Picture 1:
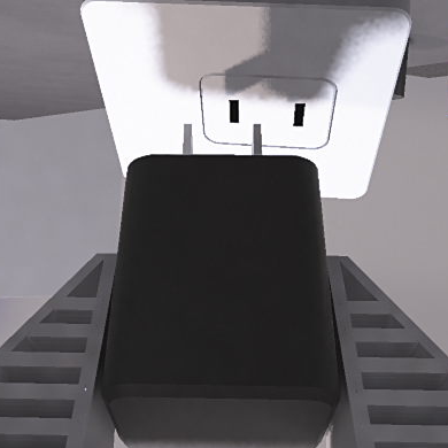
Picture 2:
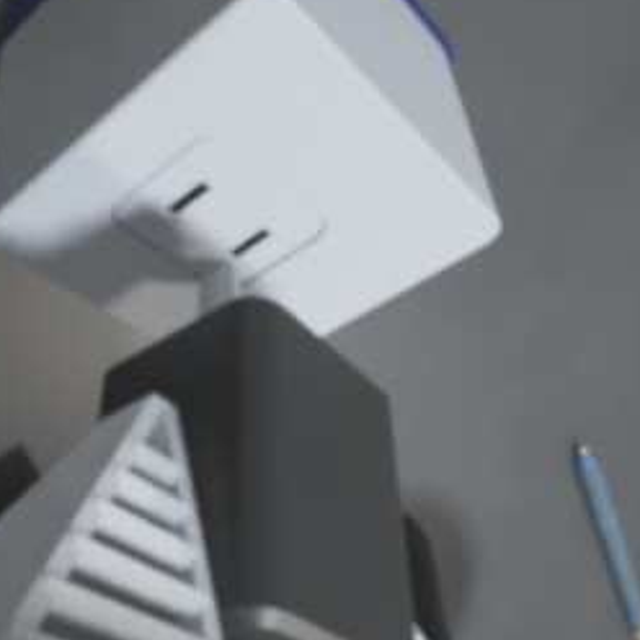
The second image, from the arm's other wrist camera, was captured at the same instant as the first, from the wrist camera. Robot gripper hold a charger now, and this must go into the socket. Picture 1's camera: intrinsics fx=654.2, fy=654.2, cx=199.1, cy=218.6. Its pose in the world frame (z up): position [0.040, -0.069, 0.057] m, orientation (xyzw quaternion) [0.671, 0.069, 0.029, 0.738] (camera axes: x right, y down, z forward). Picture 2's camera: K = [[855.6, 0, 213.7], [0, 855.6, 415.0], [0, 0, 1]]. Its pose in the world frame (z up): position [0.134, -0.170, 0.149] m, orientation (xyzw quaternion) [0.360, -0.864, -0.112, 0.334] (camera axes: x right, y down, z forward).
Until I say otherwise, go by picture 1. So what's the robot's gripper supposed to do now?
Tilt the charger's back end 6° to the left and 2° further from the camera, pivoting on its tip. Move the charger 8.0 mm to the right and 1.8 mm further from the camera. Then push it straight in.
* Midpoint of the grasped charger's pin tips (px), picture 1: (222, 133)
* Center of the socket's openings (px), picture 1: (266, 113)
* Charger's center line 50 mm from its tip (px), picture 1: (220, 392)
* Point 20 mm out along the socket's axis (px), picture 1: (258, 197)
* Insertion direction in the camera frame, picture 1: [0.12, -0.84, 0.53]
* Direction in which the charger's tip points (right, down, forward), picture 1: [0.03, -0.82, 0.57]
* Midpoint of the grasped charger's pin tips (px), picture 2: (248, 296)
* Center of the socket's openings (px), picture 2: (220, 221)
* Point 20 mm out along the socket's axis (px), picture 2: (231, 336)
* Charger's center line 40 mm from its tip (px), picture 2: (247, 553)
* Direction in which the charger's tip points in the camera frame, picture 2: [0.03, -0.82, 0.57]
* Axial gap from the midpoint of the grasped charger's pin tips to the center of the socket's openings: 7.7 mm
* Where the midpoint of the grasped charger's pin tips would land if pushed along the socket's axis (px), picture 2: (244, 256)
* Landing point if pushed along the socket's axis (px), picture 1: (226, 103)
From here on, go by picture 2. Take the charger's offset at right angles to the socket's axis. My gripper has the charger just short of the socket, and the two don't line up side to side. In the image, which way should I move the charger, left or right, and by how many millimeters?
Left, 2.8 mm
